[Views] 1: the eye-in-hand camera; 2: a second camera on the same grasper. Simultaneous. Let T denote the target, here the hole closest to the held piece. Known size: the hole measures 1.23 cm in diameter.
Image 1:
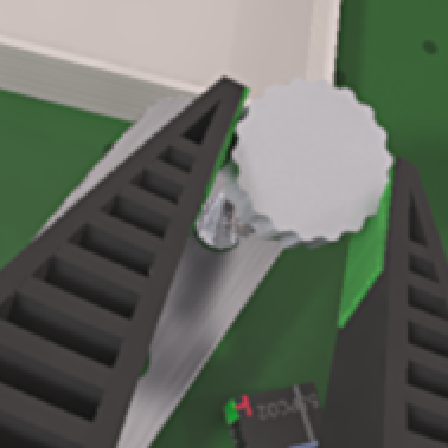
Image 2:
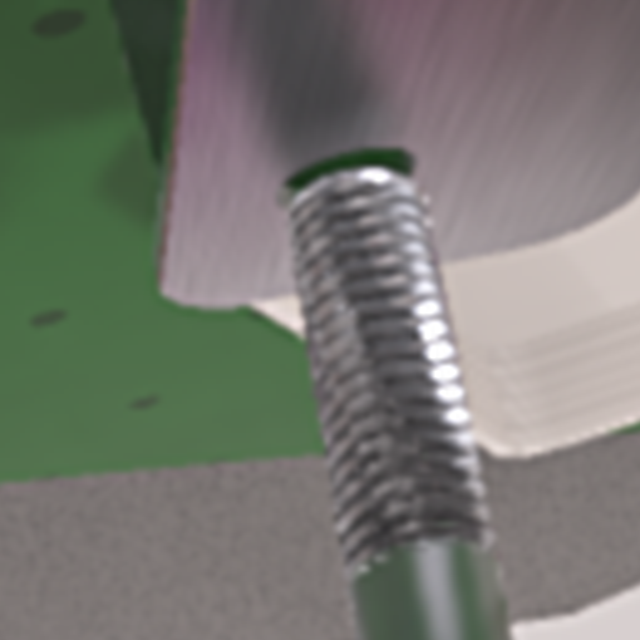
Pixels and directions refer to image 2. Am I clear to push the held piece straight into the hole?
Not yet. Tilt the held piece's tail end 5 degrees to the right and 13 degrees away from the viewer, pivoting on its leading end. Then guide it straight in.
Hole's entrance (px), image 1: (217, 228)
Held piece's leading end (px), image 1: (220, 223)
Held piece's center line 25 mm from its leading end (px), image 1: (248, 203)
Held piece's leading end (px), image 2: (355, 207)
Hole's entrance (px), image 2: (346, 180)
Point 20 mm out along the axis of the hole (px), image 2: (412, 402)
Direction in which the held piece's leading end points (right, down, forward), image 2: [-0.15, -0.94, 0.31]
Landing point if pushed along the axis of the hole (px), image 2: (346, 180)
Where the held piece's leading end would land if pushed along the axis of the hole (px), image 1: (217, 228)
